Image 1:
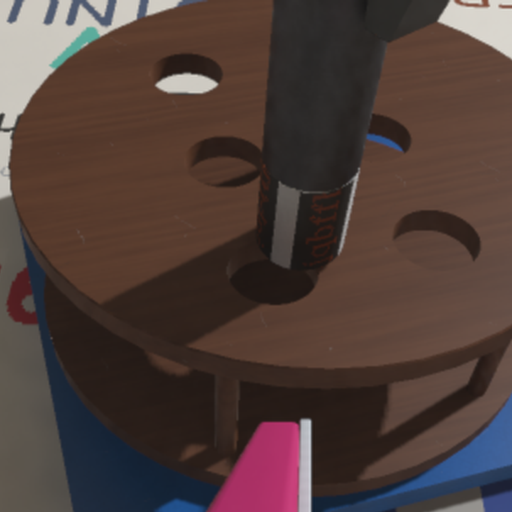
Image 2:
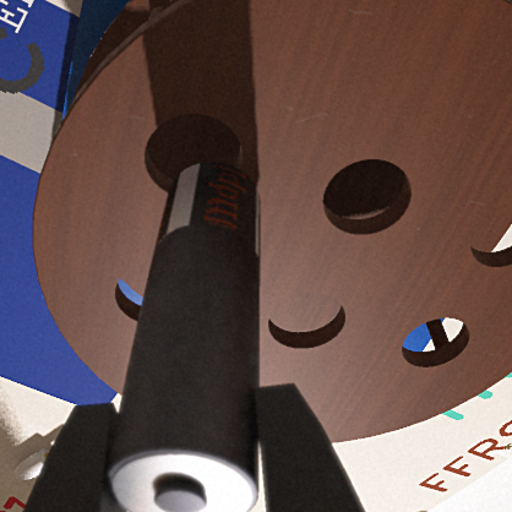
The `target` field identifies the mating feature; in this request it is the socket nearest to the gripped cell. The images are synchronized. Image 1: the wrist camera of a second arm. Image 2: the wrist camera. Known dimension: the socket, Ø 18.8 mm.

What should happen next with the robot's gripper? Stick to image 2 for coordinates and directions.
Tilt the gripped cell's tail end 5° right and 2° farther from the camera, pivoting on its tip. Shift the gripped cell 4 mm left and 9 mm closer to the camera. Then push it straight in.
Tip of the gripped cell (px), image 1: [299, 237]
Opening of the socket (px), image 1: [273, 271]
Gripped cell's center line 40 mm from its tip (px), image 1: [324, 65]
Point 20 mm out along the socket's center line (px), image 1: [279, 191]
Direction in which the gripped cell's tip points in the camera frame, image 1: [-0.03, 0.49, 0.87]
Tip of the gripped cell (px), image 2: [213, 202]
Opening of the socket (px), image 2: [193, 158]
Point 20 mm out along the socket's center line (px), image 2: [191, 218]
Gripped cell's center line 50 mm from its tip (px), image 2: [191, 399]
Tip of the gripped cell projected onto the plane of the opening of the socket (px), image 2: [213, 196]
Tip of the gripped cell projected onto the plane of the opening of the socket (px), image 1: [298, 244]
